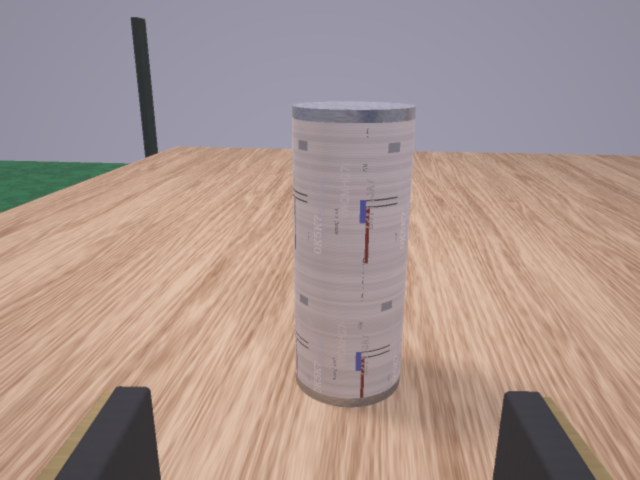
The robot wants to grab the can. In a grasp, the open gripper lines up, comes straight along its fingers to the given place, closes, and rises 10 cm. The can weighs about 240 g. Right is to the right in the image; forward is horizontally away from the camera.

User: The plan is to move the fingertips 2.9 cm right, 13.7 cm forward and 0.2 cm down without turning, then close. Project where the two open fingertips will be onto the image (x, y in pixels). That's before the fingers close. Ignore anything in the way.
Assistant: [314, 235] and [459, 236]

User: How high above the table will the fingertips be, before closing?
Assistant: 7.8 cm

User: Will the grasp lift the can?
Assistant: No

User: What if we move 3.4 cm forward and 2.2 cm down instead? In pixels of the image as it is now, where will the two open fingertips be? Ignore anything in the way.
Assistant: [203, 422] and [445, 425]
